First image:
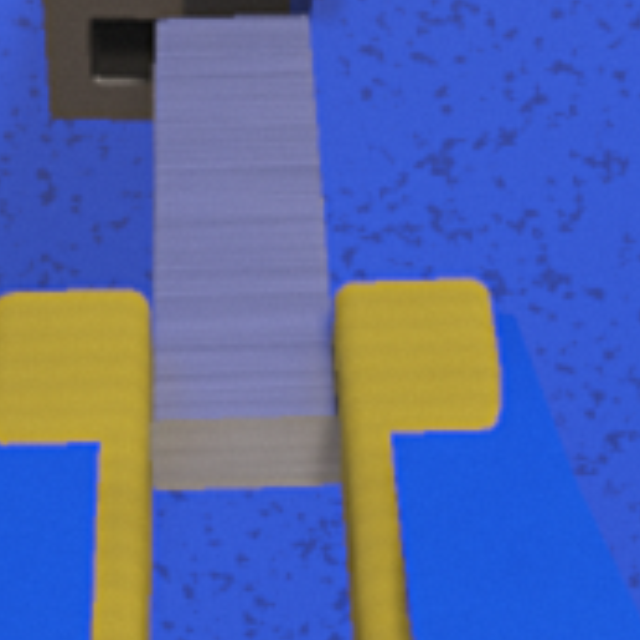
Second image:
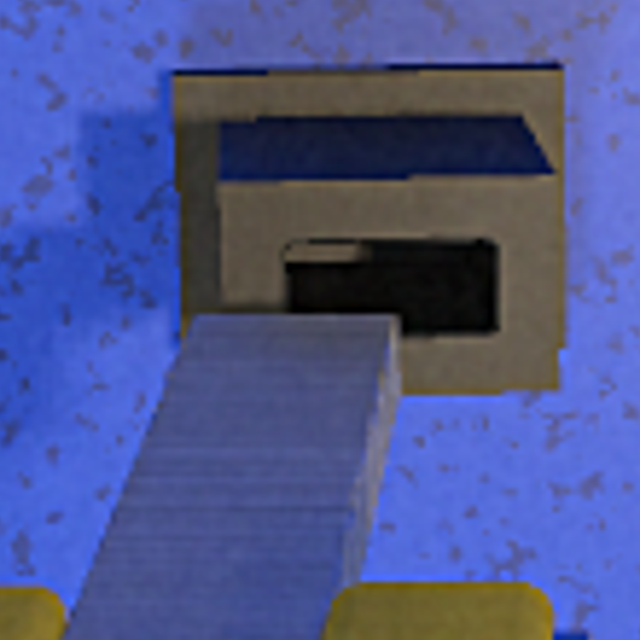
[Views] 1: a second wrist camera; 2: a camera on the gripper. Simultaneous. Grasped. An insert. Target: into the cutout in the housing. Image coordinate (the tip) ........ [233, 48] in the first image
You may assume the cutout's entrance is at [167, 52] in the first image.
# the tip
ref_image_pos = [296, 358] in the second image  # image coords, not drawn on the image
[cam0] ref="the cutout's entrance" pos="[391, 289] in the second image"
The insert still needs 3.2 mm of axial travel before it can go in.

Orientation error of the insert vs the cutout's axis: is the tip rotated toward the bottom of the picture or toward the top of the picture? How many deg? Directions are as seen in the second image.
Up, 5°
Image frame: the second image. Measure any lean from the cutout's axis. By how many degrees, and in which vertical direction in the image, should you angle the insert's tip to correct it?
5° down
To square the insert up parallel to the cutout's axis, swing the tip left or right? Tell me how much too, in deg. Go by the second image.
Left, 7°
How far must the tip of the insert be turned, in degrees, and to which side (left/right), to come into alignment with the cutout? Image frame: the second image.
7 degrees, left
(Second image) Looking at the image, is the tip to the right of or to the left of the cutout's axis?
Left
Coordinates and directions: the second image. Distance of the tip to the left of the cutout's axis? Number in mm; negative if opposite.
4
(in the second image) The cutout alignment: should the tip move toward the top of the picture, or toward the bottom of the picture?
Up
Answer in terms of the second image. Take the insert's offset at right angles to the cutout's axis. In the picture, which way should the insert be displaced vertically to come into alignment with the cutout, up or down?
Up
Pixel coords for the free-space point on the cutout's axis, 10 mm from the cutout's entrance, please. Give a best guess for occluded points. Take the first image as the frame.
[146, 145]
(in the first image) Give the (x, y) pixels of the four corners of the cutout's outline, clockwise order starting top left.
[89, 19], [243, 23], [245, 84], [93, 79]
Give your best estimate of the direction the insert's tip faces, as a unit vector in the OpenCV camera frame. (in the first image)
[-0.04, -0.49, 0.87]
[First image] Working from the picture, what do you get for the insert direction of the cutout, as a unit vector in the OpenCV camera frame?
[0.07, -0.57, 0.82]
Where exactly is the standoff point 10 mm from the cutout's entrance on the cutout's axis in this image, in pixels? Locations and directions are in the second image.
[403, 335]
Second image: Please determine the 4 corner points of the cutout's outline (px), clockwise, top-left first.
[285, 245], [494, 240], [496, 332], [288, 338]
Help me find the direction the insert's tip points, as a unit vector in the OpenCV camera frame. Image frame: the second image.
[-0.01, -0.34, 0.94]
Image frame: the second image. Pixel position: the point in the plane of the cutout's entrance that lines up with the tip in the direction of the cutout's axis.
[294, 343]
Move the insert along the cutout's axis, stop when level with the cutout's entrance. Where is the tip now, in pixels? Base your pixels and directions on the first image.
[239, 19]
